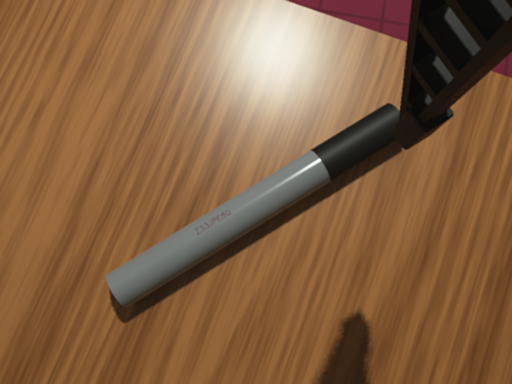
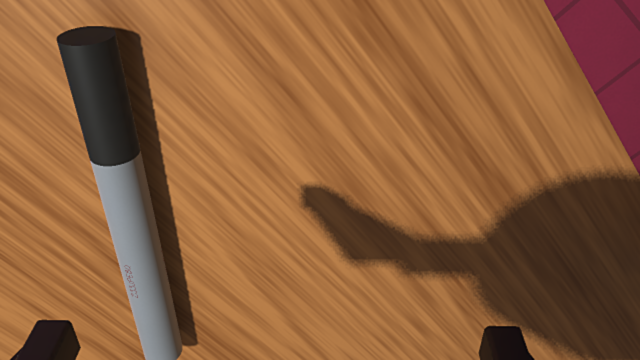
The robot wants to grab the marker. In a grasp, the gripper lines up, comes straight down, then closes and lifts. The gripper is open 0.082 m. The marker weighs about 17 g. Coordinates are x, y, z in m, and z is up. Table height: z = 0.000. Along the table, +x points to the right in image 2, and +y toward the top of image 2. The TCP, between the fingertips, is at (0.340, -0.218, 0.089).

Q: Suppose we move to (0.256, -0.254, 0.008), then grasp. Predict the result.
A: It's held firmly, and lifts cleanly.
